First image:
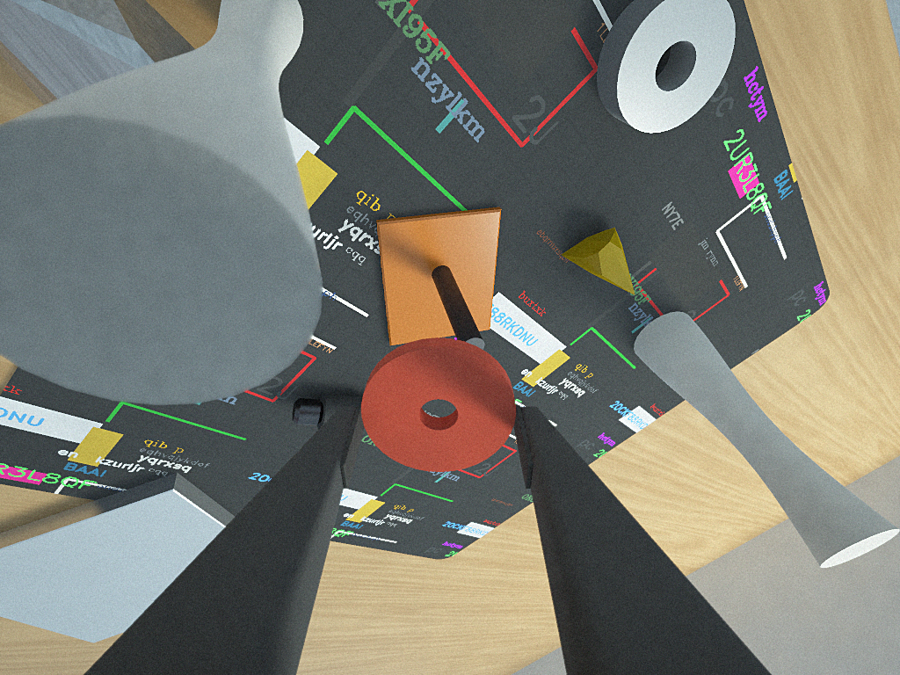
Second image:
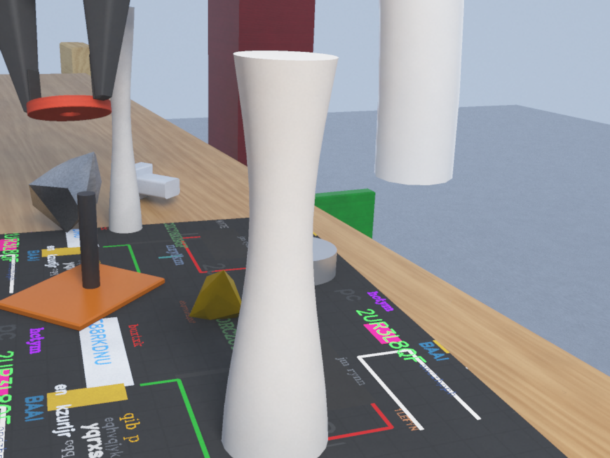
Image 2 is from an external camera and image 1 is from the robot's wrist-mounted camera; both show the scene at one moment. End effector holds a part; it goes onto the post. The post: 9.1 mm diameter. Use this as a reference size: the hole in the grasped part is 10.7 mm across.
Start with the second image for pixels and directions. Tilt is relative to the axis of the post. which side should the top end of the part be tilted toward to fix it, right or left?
right

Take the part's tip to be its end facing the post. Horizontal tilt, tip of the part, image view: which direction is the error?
Right

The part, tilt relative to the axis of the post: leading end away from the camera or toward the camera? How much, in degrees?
Toward, 20 deg

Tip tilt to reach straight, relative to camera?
20° away from the camera.

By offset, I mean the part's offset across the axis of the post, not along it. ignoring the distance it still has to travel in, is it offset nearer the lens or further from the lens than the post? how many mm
further from the lens, 26.1 mm

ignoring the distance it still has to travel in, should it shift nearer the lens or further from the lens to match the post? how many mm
nearer the lens, 26.1 mm

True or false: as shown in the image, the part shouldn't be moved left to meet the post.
True

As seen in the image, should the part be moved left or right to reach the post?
Right
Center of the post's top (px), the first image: [473, 347]
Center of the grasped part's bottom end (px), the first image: [439, 402]
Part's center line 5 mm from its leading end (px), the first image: [438, 413]
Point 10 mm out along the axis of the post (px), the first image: [481, 365]
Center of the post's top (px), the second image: [86, 193]
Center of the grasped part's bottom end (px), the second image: [70, 114]
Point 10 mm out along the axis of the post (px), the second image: [85, 174]
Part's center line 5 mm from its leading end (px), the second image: [69, 104]
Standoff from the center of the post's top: 35.9 mm
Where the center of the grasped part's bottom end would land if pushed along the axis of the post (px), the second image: [74, 181]
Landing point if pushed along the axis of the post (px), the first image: [414, 323]
